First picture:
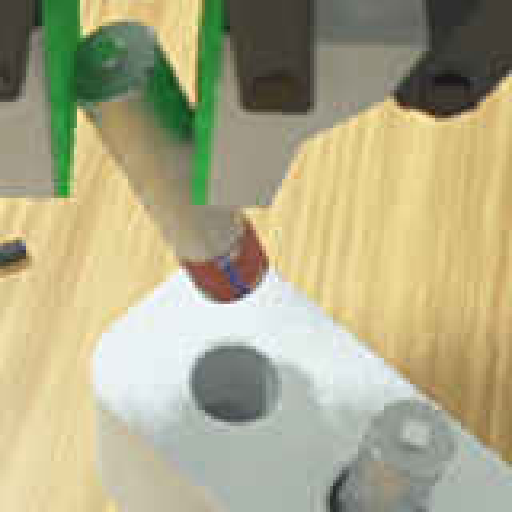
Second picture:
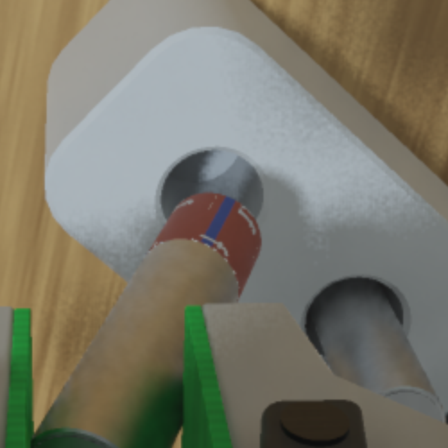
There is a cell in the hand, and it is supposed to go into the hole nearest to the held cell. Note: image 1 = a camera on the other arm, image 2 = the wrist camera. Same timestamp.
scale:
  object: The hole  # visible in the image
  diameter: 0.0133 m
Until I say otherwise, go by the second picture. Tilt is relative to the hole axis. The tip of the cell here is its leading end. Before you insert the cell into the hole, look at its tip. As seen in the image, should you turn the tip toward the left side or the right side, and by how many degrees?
The left side, 20.4 degrees
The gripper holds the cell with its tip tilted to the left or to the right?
The tip is tilted to the right.
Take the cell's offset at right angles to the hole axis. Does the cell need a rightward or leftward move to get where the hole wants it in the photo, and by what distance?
Rightward, 0.9 mm
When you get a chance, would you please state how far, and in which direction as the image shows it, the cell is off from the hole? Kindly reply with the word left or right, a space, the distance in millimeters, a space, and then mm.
left 0.9 mm
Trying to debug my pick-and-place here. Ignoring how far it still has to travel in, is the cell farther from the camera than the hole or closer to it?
Closer
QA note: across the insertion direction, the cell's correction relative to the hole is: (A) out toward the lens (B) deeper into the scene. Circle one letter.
B
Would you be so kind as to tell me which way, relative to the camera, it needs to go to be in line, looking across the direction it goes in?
Away from the camera
